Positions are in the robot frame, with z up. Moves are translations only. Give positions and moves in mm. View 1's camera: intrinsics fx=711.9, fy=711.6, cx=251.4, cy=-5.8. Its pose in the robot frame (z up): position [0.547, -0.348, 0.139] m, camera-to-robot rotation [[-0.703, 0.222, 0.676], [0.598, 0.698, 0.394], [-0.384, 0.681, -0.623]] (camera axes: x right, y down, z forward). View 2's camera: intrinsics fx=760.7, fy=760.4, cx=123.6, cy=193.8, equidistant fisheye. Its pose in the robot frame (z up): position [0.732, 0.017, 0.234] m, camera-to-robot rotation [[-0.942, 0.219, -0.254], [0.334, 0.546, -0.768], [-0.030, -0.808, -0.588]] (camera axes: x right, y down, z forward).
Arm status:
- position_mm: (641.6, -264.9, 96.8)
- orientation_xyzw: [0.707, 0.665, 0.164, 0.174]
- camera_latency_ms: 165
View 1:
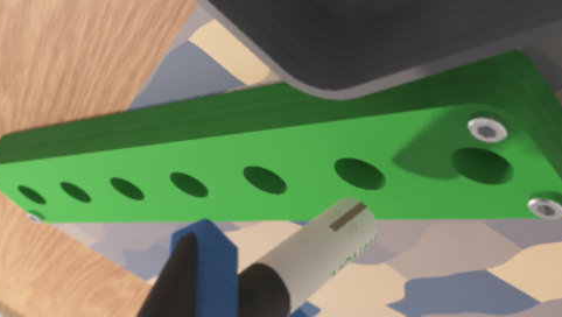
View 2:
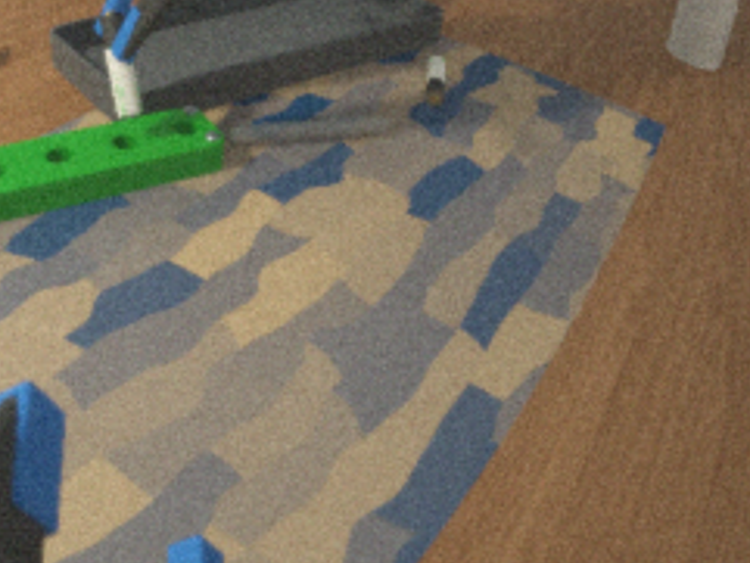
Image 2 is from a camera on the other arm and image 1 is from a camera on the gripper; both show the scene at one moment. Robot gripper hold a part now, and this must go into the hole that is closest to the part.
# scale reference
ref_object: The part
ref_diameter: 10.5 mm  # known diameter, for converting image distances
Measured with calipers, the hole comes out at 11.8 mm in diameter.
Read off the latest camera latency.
165 ms
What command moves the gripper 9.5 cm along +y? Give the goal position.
(641.6, -169.9, 96.8)
